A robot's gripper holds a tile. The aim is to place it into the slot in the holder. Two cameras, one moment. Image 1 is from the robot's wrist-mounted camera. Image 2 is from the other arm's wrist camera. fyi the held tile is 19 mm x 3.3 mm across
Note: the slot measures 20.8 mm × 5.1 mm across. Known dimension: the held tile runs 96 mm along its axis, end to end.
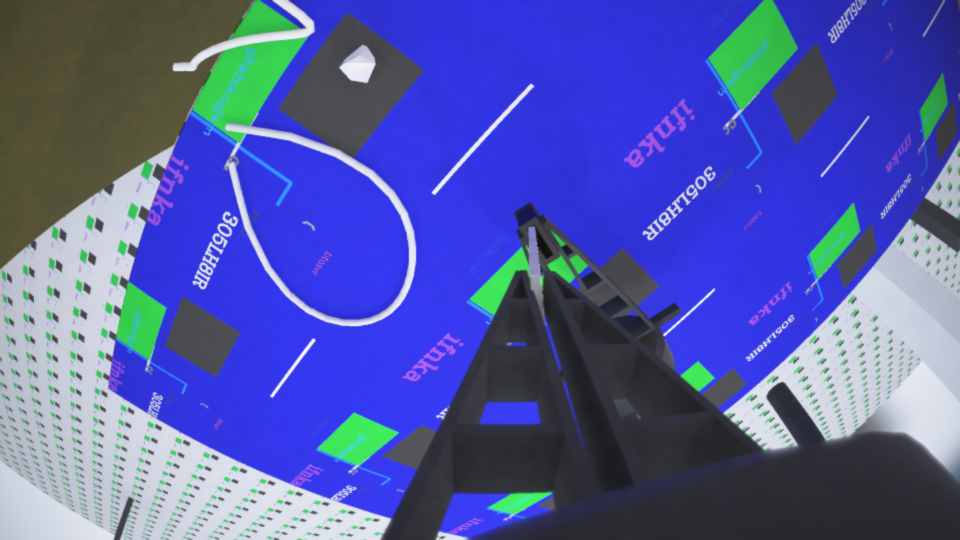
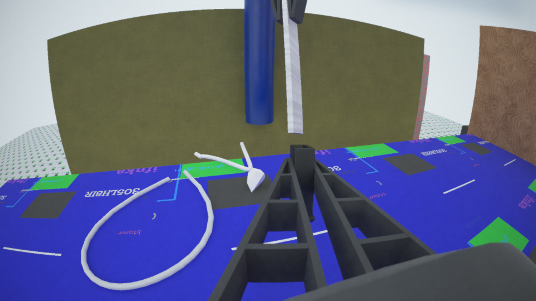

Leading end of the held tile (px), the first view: [533, 244]
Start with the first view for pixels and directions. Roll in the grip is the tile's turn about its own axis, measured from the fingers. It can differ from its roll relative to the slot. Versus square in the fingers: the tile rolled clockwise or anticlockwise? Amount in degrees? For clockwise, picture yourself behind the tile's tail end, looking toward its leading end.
9 degrees anticlockwise
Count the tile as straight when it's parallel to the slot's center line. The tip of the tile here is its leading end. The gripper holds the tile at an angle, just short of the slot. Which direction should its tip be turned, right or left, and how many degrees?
Left, 4 degrees
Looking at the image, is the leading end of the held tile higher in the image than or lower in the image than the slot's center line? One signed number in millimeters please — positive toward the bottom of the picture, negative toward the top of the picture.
-0.6
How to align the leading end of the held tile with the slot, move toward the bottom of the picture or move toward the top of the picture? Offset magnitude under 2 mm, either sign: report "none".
none
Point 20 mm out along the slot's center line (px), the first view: [543, 251]
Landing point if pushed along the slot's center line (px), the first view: [532, 240]
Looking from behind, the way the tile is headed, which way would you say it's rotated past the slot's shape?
Clockwise.
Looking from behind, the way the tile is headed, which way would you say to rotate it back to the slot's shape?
Counterclockwise.
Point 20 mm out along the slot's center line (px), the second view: [301, 113]
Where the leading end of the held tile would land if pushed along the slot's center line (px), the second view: [295, 145]
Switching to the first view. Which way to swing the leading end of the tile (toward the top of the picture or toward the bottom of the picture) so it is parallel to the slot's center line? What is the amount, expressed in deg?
3 degrees up
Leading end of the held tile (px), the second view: [296, 133]
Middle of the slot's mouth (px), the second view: [301, 146]
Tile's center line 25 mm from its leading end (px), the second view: [294, 93]
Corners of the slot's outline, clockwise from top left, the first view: [526, 229], [534, 224], [553, 254], [546, 259]
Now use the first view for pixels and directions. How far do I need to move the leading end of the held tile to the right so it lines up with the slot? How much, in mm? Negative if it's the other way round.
4.2
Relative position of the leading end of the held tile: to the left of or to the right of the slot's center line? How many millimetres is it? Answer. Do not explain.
4.2 mm left
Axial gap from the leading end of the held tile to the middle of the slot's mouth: 7.7 mm
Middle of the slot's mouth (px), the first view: [540, 242]
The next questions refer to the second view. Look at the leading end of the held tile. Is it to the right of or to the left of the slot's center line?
Left
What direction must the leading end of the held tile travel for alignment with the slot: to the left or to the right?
Right
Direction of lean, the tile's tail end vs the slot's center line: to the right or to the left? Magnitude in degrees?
2 degrees left
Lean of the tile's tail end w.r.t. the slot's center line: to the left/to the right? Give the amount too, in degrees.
2 degrees left
